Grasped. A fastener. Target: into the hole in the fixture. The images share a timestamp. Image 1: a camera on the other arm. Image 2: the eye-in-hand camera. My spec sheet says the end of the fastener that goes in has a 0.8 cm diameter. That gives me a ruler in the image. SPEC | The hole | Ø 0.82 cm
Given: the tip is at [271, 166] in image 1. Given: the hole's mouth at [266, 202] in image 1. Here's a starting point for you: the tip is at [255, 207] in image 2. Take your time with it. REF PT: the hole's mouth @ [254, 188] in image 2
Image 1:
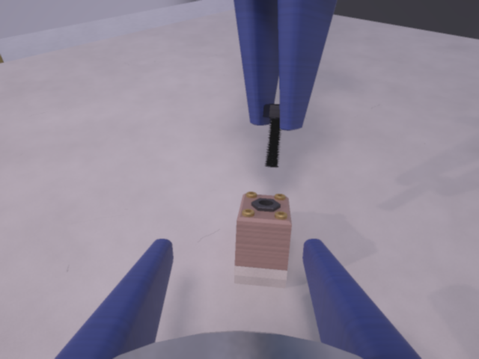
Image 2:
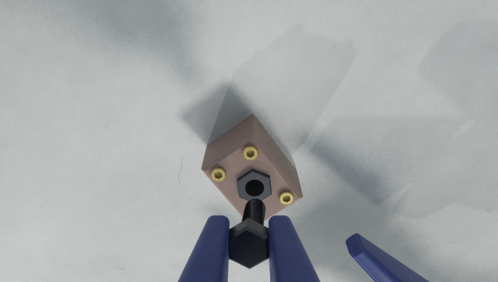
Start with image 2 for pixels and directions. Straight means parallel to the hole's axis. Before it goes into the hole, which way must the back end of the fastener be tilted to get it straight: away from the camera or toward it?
The back end must be tilted 9° away from the camera.
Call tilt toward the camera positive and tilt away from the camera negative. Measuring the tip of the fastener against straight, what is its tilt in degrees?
-9°
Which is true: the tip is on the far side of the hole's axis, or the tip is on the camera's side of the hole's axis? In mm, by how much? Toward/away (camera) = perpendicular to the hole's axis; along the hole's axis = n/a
camera's side, 2.6 mm
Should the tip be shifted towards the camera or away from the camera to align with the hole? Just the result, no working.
away
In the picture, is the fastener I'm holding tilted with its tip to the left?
No
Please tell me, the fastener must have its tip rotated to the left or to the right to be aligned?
To the left.
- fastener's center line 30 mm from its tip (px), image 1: [277, 110]
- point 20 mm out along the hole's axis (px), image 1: [268, 167]
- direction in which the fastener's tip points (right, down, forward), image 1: [-0.08, 0.99, 0.14]
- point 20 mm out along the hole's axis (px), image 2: [255, 213]
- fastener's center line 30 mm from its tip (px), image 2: [248, 244]
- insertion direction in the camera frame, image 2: [0.00, -0.38, 0.93]
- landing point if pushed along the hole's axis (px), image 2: [254, 182]
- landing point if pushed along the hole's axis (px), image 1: [268, 201]
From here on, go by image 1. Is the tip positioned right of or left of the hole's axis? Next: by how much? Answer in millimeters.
right, 1.5 mm
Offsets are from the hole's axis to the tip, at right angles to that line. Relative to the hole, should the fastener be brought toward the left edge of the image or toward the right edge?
It should be brought toward the left edge.
